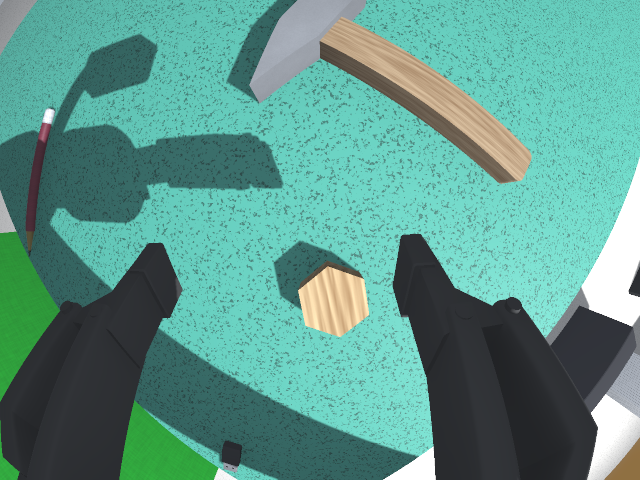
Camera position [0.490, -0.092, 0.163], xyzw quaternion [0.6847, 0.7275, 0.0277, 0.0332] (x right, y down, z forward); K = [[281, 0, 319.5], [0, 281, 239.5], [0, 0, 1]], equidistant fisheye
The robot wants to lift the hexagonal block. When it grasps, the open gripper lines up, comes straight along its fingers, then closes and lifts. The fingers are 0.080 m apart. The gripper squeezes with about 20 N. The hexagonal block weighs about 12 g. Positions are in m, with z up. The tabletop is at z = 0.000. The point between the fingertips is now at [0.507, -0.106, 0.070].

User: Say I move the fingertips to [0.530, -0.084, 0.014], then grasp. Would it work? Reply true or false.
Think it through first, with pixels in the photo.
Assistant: Open fingertips: [261, 292] and [405, 287]
Their height above the table: 0.014 m
Way in: clear.
The fingers overlap it by 0.011 m from their tips.
Width at the pads: 0.037 m
Once gripped, the pads press on it head-on.
Weight: about 12 g
Center of mass: [333, 298]
The pads can hold that.
Answer: true
